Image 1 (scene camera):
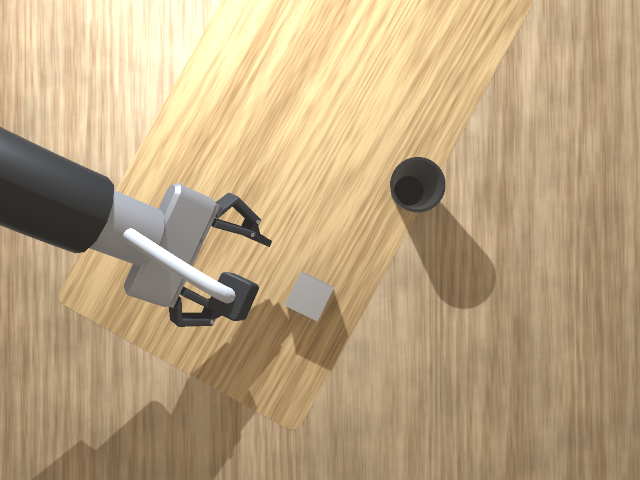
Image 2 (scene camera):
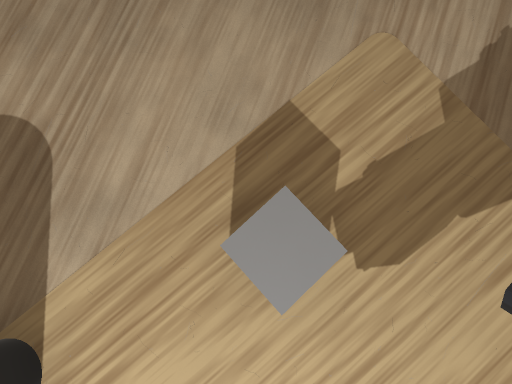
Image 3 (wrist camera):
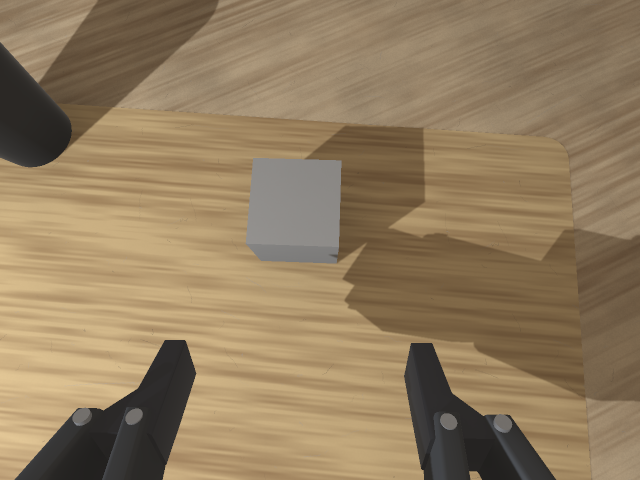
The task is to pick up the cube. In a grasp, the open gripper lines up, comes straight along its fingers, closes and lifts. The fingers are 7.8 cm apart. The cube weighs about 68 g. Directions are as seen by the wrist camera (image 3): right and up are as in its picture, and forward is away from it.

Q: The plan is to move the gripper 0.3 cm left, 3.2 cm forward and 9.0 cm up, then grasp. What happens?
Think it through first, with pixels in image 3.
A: Open fingertips: (208, 134) and (384, 134)
Their height above the table: 5.7 cm
Way in: clear.
Between the pads: nothing. They close 1.0 cm to the side of it.
Answer: The fingers miss it, and close on air.
